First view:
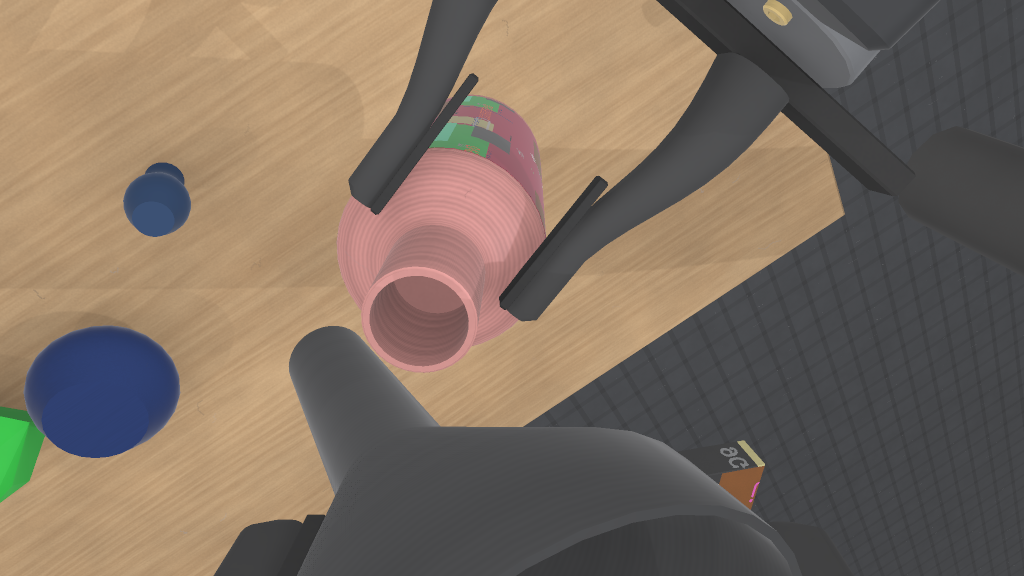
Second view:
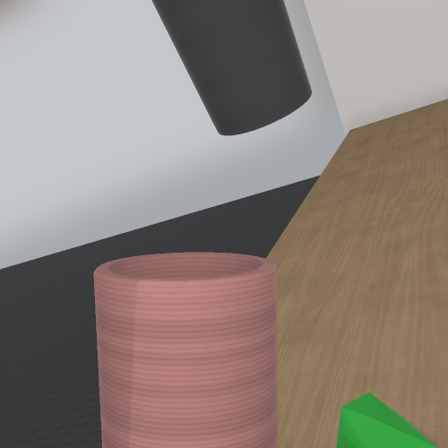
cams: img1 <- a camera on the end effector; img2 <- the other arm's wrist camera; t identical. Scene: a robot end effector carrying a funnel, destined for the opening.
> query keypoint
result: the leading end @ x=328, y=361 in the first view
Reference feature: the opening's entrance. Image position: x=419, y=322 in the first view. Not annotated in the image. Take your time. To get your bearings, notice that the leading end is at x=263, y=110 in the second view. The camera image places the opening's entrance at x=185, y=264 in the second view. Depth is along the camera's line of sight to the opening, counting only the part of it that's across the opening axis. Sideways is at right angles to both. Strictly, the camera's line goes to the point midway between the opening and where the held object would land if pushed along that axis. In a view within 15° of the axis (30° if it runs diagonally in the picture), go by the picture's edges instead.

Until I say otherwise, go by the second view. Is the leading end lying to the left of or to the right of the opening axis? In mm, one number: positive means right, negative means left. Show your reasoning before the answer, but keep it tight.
Leading end at x=263, y=110, opening at x=185, y=264
Gap along the axis ≈ 17.0 mm
Pushed straight in, it lands at x=265, y=254
Its miss has a component of 79.9 px right
Scale that way ≈ 8.61 px/mm
Offset = 79.9 / 8.61 = 9.3 mm
So: 9.3

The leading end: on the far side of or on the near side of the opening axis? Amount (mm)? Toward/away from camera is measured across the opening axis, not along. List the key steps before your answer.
The second view: leading end at x=263, y=110, opening at x=185, y=264
The first view: leading end at x=328, y=361, opening at x=419, y=322
Let g be the gap along the axis, d the offset away from the second view's camera, and s the offset to the right in the second view
s ≈ 9.3 mm
In the second view it looks 17.7 mm out along the axis: 0.99 g + 0.16 d - 0.01 s = 17.7
In the first view it looks 9.9 mm out along the axis: 0.44 g + 0.84 d - 0.32 s = 9.9
Solving: g = 16.9 mm, d = 6.5 mm
So: far side, 6.5 mm

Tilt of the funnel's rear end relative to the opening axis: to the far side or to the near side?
near side

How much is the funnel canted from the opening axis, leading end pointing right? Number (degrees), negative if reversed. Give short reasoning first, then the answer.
Leading end at x=263, y=110
10 mm back along its center line: x=230, y=28
If it were straight, that would be at x=262, y=21
The difference has a component of 33.5 px left
At about 8.92 px/mm, that's 33.5 / 8.92 = 3.8 mm
Its rear end leans asin(3.8 / 10) = 22° that way, so its leading end points right
So: 22

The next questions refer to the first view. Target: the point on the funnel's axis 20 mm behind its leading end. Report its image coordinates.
x=369, y=428

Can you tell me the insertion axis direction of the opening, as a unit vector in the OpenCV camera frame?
[0.02, -0.38, 0.93]

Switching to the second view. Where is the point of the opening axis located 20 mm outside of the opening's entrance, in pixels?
x=180, y=80

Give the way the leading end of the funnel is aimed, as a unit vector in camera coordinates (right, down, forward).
[0.41, 0.81, 0.42]

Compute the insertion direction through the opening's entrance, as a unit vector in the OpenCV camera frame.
[0.02, 0.99, 0.15]

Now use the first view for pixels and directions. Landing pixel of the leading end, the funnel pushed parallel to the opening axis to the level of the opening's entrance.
x=354, y=315
